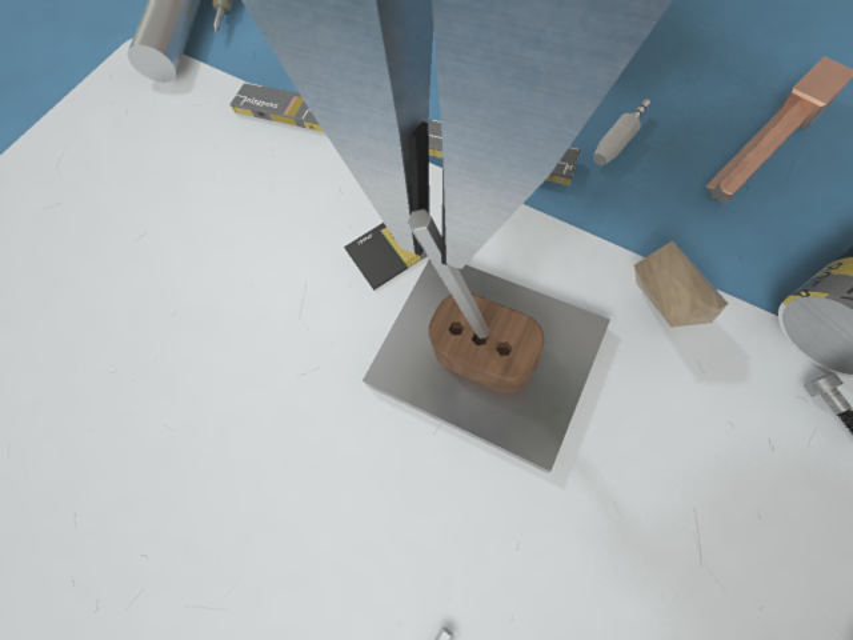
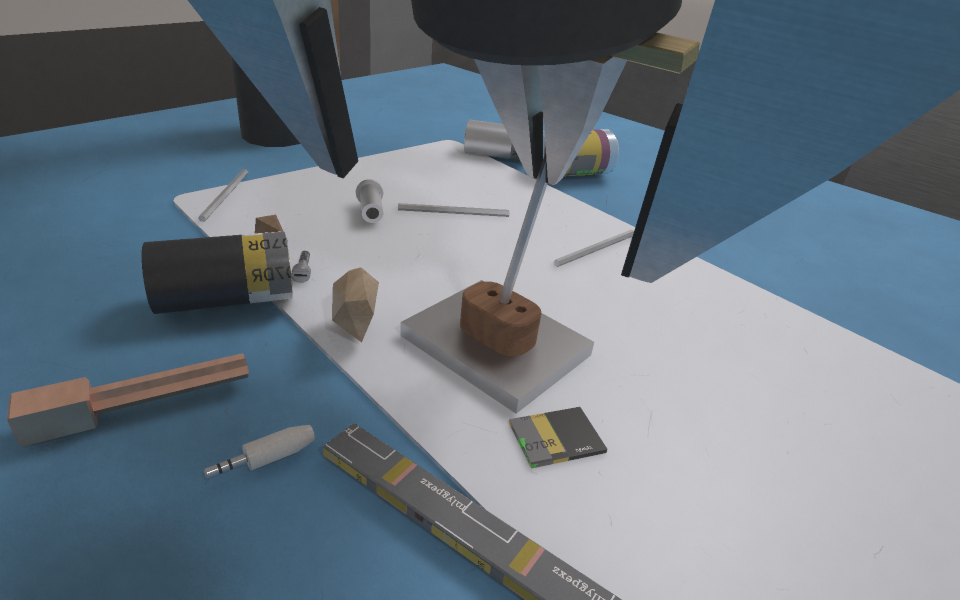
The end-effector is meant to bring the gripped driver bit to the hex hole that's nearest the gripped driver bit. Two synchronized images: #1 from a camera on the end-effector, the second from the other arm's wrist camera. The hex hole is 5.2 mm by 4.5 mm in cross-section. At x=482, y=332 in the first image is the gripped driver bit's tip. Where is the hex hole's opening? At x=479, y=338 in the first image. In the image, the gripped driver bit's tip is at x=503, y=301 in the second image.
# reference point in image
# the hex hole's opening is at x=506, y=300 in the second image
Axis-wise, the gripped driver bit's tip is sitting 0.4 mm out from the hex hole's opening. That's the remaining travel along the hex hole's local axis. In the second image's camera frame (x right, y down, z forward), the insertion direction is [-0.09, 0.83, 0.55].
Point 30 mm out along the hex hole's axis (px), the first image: x=477, y=298
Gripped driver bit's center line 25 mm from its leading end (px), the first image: x=468, y=306
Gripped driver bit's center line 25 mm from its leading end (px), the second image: x=519, y=253
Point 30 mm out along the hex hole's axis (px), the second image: x=514, y=242
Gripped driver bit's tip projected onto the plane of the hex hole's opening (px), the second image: x=503, y=302
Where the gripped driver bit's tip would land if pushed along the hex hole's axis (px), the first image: x=482, y=332
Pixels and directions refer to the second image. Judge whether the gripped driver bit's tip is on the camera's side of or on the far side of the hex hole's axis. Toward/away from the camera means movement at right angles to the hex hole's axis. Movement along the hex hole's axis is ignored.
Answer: Camera's side
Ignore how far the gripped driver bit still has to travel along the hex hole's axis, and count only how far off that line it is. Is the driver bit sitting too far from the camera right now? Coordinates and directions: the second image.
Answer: No
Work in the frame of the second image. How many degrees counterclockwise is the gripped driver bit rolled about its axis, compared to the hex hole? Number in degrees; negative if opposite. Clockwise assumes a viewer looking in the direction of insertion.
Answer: 2
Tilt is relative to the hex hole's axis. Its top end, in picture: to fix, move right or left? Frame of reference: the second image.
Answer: left
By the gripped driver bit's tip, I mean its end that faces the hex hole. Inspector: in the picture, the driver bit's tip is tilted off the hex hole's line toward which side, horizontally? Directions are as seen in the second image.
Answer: Left
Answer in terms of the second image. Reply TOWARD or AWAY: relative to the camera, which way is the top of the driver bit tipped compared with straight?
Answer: AWAY
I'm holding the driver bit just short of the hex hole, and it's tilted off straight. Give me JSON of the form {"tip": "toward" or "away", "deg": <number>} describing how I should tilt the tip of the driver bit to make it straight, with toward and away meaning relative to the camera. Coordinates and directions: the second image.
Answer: {"tip": "away", "deg": 3}
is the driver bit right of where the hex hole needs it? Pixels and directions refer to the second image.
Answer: no
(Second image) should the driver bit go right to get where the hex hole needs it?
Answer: yes
